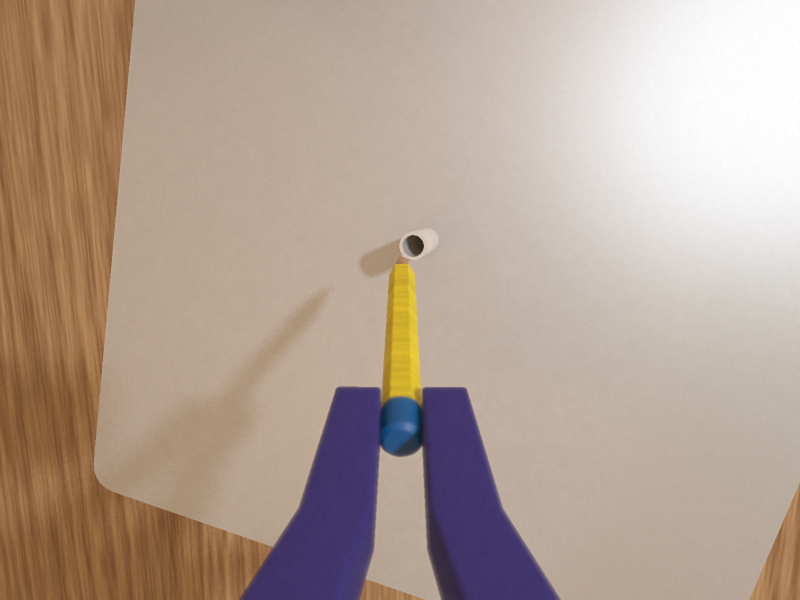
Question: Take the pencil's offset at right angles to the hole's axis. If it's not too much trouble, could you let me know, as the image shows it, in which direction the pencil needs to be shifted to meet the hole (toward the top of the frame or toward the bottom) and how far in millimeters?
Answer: Toward the top of the frame, 1.2 mm
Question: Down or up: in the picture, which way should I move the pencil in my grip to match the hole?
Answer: up
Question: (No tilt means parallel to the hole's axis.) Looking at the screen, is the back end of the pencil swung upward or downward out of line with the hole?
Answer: downward
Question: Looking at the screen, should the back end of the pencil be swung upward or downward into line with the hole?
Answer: upward
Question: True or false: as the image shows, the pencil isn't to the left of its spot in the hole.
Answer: True
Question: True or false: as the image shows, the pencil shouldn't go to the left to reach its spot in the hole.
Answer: False
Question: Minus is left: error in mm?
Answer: 0.8 mm
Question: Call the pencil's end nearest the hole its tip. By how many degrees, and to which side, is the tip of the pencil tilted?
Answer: 11° to the left
